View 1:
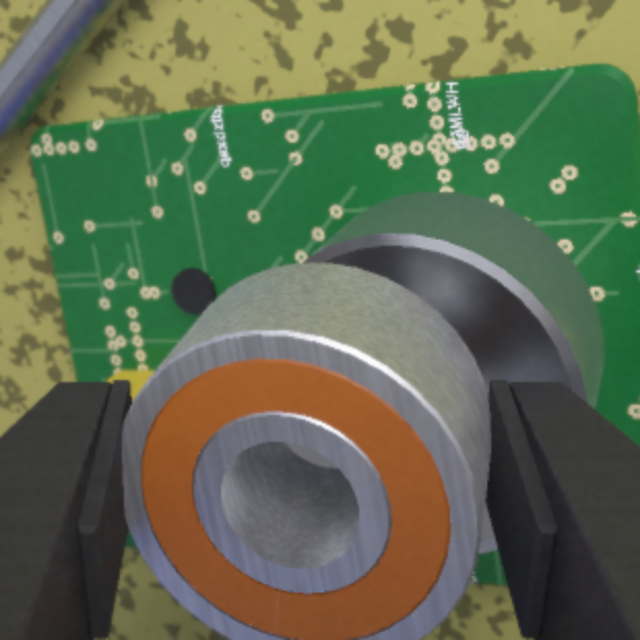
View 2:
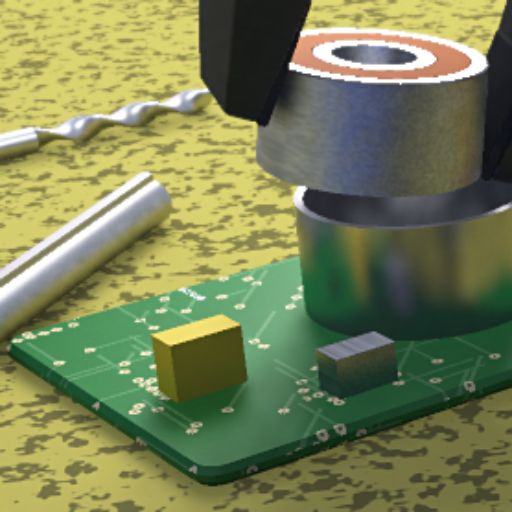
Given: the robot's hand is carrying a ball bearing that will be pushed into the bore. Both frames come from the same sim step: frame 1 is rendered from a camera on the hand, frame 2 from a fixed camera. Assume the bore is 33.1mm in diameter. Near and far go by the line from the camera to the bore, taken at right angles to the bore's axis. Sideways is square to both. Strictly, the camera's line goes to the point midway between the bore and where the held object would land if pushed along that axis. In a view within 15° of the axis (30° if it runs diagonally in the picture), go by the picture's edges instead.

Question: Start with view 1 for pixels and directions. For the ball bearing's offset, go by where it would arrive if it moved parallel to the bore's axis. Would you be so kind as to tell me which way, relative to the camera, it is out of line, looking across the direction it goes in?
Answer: Away from the camera
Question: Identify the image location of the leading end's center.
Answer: [328, 413]
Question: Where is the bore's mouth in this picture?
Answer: [408, 399]
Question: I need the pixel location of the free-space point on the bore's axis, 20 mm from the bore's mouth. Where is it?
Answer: [345, 503]
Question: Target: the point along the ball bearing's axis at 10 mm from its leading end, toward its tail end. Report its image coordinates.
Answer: [304, 468]
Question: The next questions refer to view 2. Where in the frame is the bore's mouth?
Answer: [414, 189]
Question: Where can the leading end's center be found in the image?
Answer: [369, 163]
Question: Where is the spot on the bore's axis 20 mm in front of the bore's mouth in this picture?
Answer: [403, 54]
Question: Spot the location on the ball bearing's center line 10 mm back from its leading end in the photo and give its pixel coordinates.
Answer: [372, 95]
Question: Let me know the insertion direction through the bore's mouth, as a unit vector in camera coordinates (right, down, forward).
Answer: [0.05, 0.89, 0.46]
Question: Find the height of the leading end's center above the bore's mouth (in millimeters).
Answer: 5.3
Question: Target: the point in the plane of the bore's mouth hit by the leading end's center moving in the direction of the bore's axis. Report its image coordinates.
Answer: [372, 198]
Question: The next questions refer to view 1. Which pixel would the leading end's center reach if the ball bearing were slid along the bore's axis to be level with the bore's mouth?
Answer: [345, 391]
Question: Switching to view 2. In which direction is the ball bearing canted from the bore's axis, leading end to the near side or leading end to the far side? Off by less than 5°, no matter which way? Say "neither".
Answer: neither
